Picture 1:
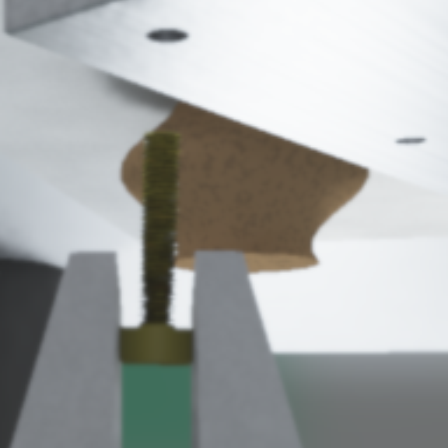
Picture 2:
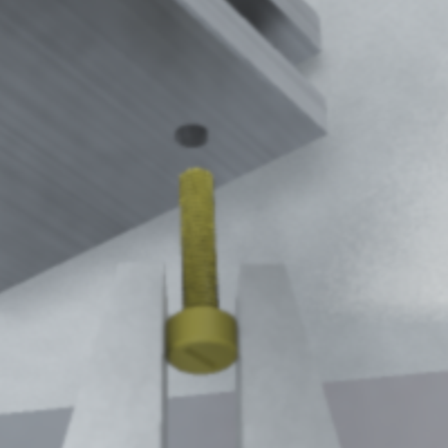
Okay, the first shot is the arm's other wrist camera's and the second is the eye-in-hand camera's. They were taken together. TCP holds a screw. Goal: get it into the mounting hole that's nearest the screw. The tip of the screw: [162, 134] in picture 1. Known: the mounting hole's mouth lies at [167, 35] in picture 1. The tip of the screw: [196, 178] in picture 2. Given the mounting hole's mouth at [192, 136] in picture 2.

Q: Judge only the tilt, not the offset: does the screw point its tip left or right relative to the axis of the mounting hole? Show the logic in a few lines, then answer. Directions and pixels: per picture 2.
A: Tip at [196, 178]
20 mm back along its center line: [201, 329]
If it were straight, that would be at [195, 334]
The difference has a component of 5.4 px right
At about 9.69 px/mm, that's 5.4 / 9.69 = 0.6 mm
Its rear end leans asin(0.6 / 20) = 2° that way, so its tip points left
Final answer: Left
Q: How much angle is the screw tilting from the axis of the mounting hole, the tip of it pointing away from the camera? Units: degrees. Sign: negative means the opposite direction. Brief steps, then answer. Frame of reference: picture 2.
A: Tip at [196, 178]
20 mm back along its center line: [201, 329]
If it were straight, that would be at [195, 334]
The difference has a component of 4.1 px closer to the camera
At about 4.68 px/mm, that's 4.1 / 4.68 = 0.9 mm
Its rear end leans asin(0.9 / 20) = 3° that way, so its tip points farther from the camera
Final answer: 3
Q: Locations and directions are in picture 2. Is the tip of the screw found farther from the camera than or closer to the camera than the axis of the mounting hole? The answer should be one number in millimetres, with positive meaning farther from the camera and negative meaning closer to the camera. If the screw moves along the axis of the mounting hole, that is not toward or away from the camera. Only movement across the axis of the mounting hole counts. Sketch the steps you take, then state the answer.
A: Picture 2: tip at [196, 178], mounting hole at [192, 136]
Picture 1: tip at [162, 134], mounting hole at [167, 35]
Let g be the gap along the axis, d the offset away from picture 2's camera, and s the offset to the right in picture 2
s ≈ 0.5 mm
In picture 2 it looks 4.7 mm out along the axis: 0.77 g + 0.64 d = 4.7
In picture 1 it looks 9.7 mm out along the axis: 0.94 g - 0.33 d - 0.01 s = 9.7
Solving: g = 9.1 mm, d = -3.6 mm
Final answer: -3.6
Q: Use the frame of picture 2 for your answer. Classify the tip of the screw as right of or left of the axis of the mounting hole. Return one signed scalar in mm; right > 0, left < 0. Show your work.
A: Tip at [196, 178], mounting hole at [192, 136]
Gap along the axis ≈ 9.0 mm
Pushed straight in, it lands at [196, 116]
Its miss has a component of 4.2 px right
Scale that way ≈ 8.44 px/mm
Offset = 4.2 / 8.44 = 0.5 mm
Final answer: 0.5
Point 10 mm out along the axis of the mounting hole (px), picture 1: [167, 135]
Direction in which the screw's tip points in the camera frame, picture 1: [0.03, -1.00, 0.03]
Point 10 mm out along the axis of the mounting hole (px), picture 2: [191, 204]
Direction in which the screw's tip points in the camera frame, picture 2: [-0.03, -0.86, 0.52]
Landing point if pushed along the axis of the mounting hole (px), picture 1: [162, 47]
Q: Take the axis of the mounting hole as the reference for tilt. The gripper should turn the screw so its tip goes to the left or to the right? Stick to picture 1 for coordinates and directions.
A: So the tip goes to the left.
